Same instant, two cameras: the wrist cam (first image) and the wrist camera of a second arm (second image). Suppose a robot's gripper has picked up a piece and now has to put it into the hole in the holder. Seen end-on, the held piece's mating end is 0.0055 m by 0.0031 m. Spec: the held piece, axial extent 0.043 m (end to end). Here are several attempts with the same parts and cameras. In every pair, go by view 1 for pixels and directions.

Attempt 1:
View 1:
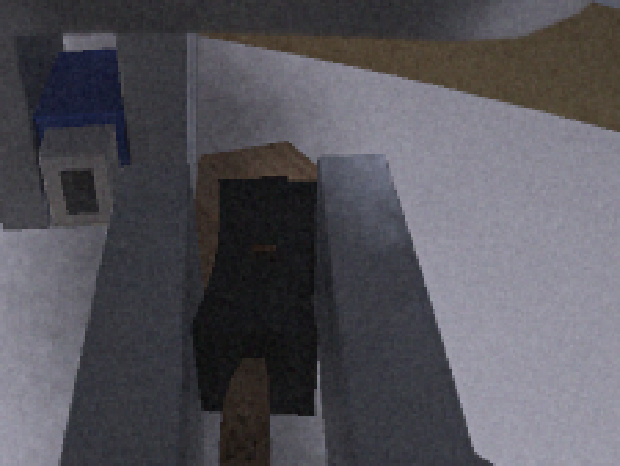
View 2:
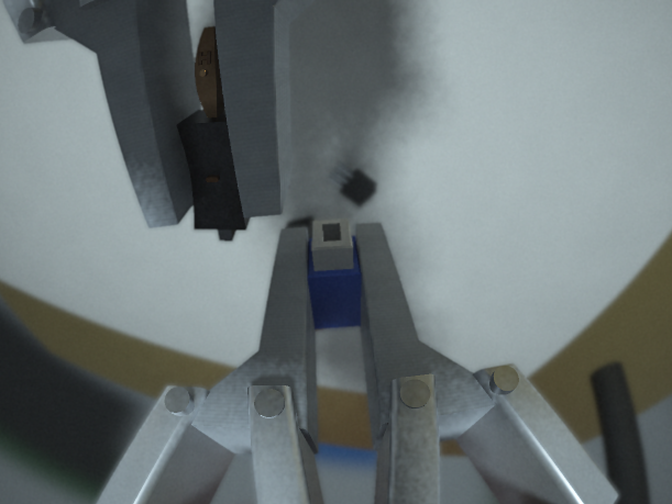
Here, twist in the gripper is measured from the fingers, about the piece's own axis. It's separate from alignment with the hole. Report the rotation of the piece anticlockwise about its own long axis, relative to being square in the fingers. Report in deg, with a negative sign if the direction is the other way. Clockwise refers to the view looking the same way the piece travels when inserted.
0
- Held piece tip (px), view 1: [274, 194]

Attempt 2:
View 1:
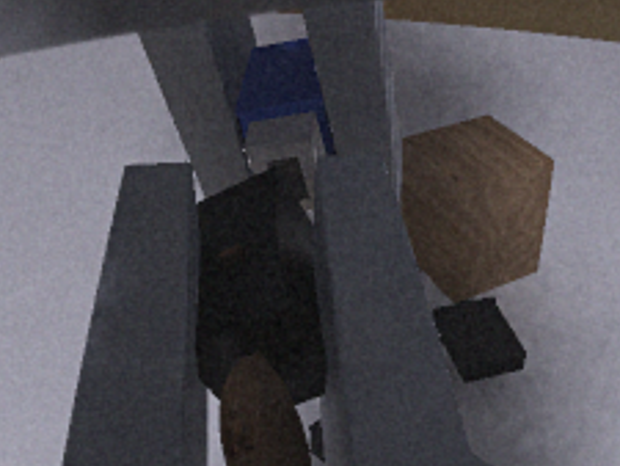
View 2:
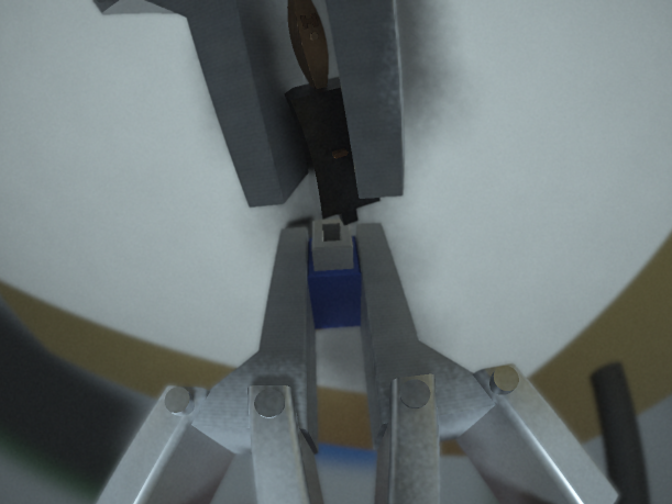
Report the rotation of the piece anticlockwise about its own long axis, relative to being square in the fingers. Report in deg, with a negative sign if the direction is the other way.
26
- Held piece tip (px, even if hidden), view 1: [254, 199]

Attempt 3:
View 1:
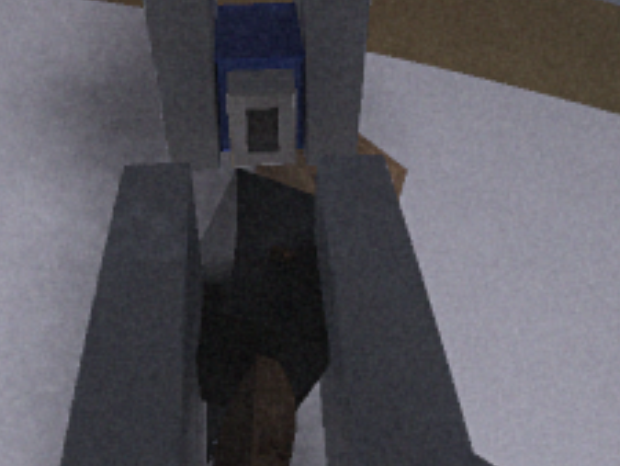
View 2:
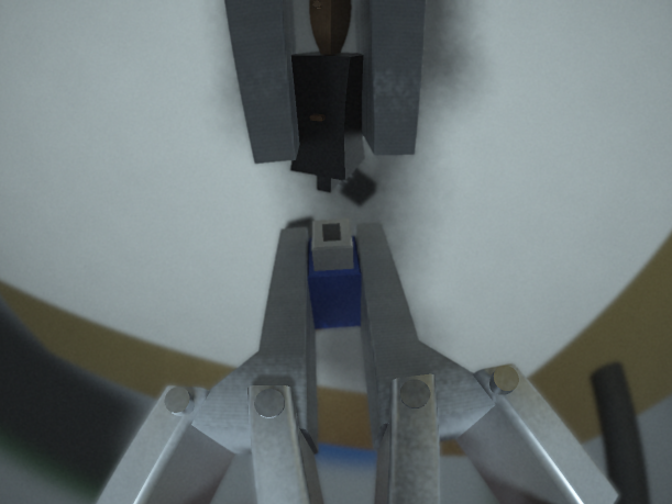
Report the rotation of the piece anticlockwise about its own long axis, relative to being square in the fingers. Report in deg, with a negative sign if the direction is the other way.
-24
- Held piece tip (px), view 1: [265, 197]

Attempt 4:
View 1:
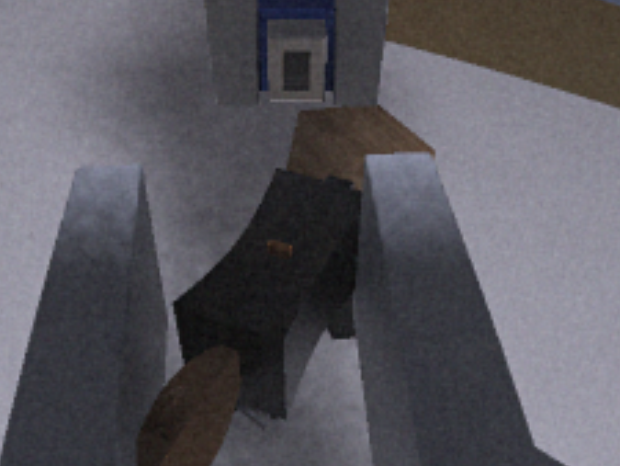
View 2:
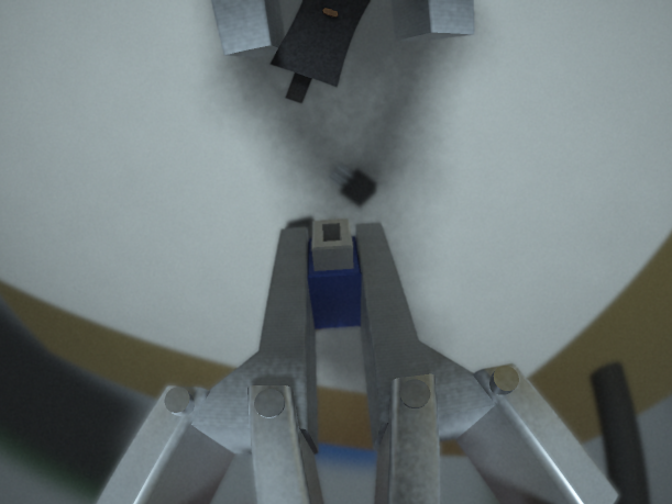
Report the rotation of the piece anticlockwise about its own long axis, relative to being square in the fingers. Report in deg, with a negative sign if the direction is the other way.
1
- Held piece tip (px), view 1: [341, 196]
